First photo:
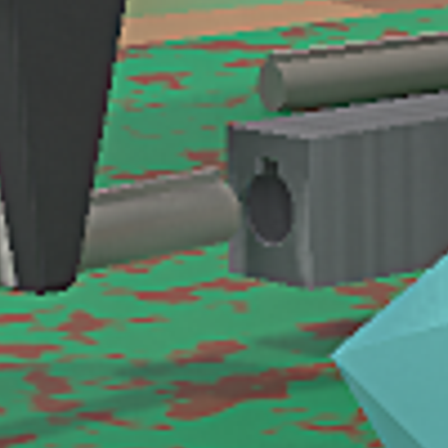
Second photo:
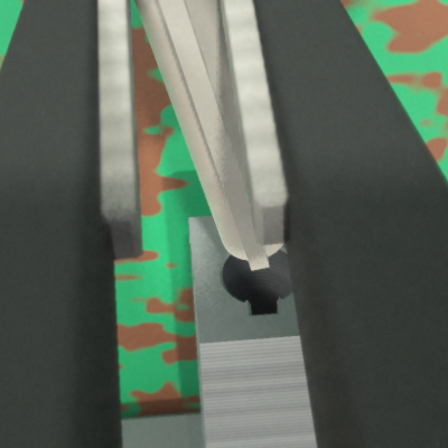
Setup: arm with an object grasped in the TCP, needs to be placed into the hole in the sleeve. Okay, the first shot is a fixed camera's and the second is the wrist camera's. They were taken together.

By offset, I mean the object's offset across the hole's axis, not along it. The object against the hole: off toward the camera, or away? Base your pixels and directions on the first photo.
toward the camera

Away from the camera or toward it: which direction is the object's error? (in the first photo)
Toward the camera.

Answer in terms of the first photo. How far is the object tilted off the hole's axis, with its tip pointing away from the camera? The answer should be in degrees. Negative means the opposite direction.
11

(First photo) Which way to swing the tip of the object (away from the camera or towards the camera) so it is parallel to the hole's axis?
Towards

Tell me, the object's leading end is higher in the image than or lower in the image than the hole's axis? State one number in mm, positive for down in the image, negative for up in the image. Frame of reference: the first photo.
0

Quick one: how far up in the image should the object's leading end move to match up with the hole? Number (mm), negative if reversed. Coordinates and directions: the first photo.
0
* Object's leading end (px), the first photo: (215, 211)
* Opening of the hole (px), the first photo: (268, 207)
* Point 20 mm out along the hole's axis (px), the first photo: (121, 231)
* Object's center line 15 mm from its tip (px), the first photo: (122, 230)
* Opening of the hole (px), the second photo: (259, 272)
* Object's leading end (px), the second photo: (254, 231)
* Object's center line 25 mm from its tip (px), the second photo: (199, 62)
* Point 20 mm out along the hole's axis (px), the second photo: (259, 144)
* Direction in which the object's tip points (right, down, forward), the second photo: [0.24, 0.70, 0.67]
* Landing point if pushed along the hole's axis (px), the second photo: (255, 276)
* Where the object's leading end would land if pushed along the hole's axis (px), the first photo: (271, 202)

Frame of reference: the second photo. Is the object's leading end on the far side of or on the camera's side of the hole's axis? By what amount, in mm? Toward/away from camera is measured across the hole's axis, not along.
Camera's side, 1 mm

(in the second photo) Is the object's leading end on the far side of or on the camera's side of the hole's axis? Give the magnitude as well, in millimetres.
Camera's side, 1 mm

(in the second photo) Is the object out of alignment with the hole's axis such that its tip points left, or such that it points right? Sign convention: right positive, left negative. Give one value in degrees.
11
